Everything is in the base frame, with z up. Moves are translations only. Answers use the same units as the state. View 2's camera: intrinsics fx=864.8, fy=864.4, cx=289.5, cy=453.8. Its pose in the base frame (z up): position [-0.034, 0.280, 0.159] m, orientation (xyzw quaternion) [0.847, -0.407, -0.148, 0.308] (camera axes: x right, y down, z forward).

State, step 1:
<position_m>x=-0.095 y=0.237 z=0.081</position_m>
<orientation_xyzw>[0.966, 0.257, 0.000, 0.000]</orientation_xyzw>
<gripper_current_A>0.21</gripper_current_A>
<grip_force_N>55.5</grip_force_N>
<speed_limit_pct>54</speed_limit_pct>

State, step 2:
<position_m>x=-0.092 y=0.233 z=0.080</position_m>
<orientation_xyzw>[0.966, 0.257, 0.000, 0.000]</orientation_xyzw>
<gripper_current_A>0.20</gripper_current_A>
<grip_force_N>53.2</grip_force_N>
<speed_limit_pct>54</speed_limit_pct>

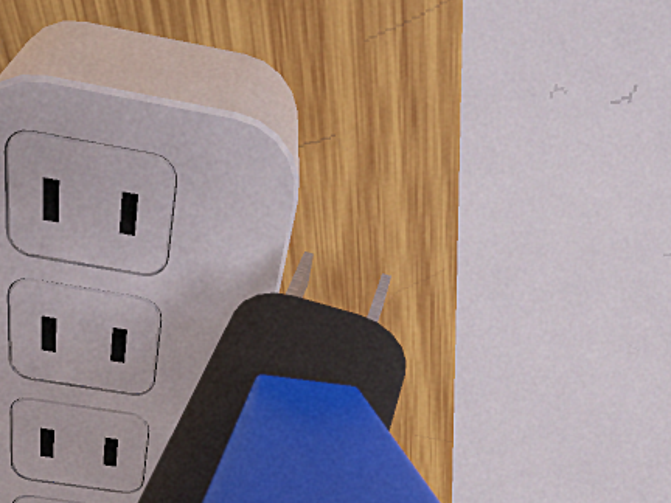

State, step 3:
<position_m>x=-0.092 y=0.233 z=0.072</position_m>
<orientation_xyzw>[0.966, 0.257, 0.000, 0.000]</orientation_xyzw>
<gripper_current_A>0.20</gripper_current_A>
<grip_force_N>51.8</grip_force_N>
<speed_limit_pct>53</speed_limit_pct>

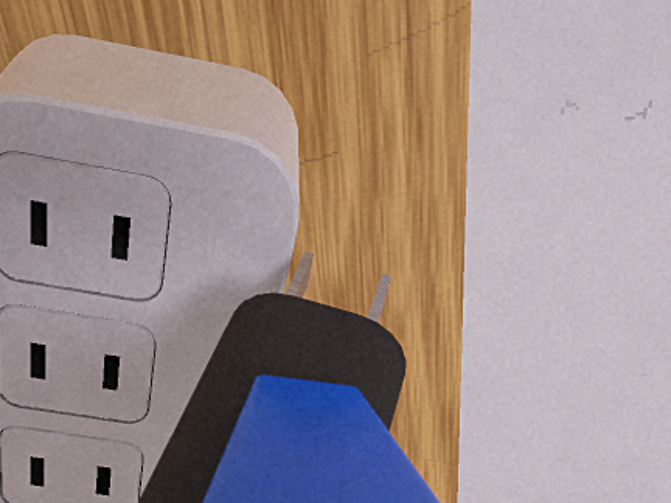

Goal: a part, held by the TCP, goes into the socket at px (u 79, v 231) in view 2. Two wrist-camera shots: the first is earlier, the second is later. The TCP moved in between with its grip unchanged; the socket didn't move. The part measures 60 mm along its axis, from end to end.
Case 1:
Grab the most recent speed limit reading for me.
53%
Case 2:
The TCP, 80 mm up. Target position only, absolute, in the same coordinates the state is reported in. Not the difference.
x=-0.092 y=0.233 z=0.152
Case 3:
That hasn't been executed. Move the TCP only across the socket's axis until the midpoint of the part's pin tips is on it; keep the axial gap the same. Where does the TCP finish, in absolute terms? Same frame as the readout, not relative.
x=-0.113 y=0.270 z=0.072
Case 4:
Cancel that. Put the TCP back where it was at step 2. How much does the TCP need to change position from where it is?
x=0.000 y=0.000 z=0.008
